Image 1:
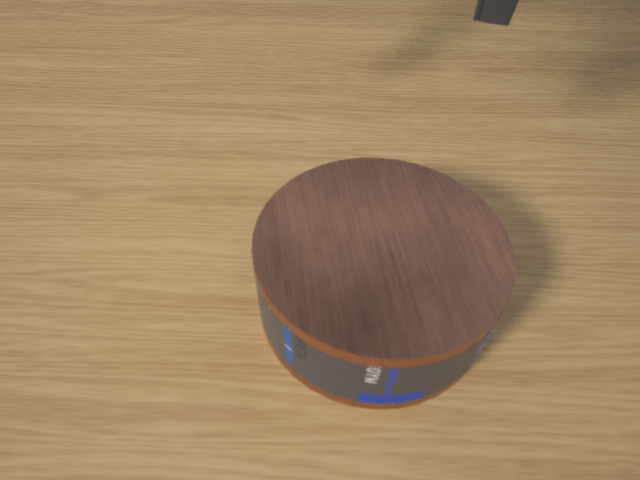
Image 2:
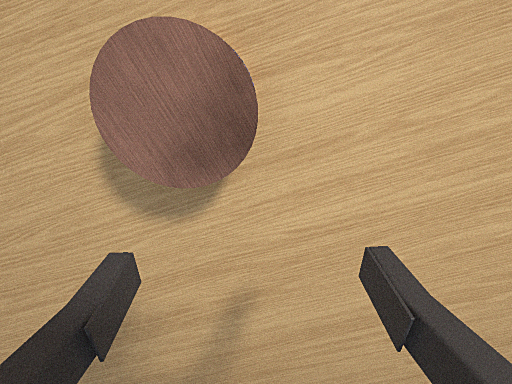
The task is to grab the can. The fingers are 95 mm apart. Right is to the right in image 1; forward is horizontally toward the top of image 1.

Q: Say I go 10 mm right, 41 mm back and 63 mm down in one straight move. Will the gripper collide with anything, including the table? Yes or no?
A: Yes
